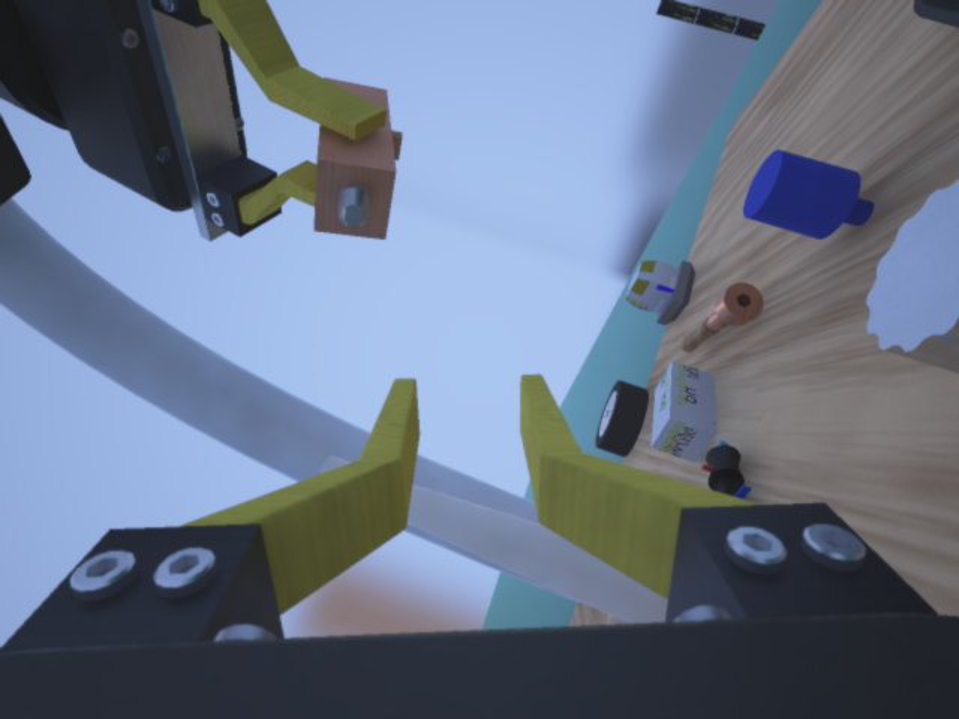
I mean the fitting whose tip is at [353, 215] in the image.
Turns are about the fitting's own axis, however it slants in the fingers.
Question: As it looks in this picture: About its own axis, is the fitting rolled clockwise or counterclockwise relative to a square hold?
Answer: Clockwise
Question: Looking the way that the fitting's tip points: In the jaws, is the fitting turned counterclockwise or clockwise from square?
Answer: Counterclockwise
